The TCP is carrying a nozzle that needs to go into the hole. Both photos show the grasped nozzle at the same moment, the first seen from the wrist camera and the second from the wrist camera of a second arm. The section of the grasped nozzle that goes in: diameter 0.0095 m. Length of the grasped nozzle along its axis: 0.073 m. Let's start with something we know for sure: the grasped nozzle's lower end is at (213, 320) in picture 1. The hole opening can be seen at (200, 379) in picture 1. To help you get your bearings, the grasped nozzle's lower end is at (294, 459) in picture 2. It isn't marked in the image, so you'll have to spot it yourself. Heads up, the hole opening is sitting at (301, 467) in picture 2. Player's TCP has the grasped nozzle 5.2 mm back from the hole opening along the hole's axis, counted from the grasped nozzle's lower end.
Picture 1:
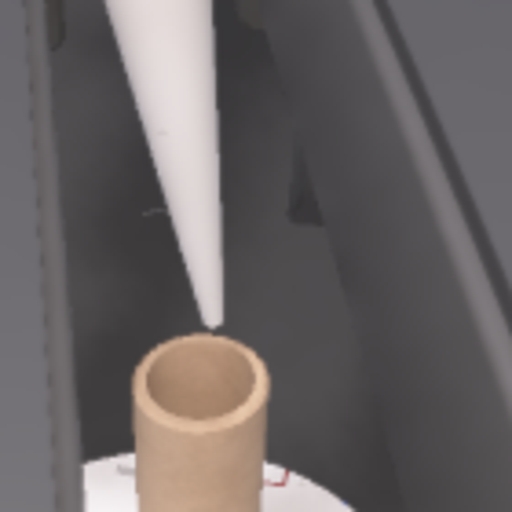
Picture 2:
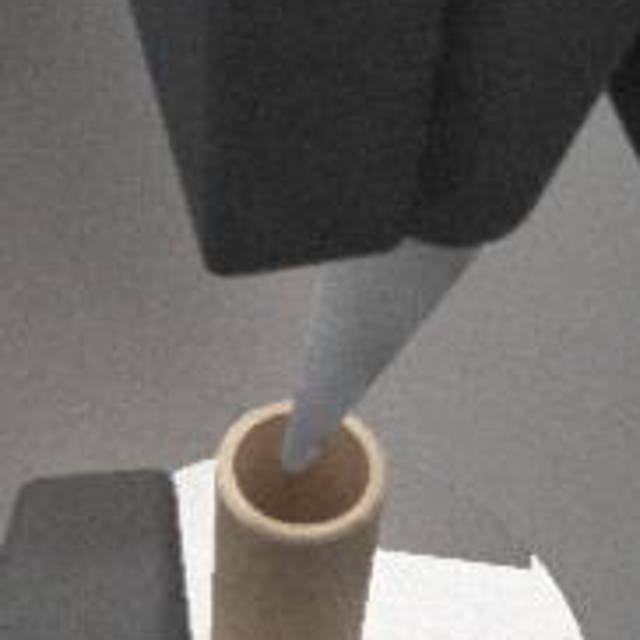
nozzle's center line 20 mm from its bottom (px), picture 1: (183, 138)
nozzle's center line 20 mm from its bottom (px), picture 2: (360, 321)
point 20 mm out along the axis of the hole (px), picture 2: (318, 289)
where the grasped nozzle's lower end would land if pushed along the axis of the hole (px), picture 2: (290, 501)
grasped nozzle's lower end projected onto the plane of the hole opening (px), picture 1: (213, 357)
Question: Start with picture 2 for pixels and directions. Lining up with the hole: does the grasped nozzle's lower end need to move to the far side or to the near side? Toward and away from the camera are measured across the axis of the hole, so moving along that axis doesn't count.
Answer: far side
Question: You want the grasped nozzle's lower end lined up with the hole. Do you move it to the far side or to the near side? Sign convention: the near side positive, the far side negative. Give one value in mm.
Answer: -3.0
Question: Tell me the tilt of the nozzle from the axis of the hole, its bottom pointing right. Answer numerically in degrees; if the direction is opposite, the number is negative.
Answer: -10
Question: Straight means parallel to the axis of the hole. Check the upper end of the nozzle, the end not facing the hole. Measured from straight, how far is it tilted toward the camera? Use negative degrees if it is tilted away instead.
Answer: 9°
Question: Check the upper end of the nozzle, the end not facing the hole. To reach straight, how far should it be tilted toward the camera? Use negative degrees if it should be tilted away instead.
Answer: -9°
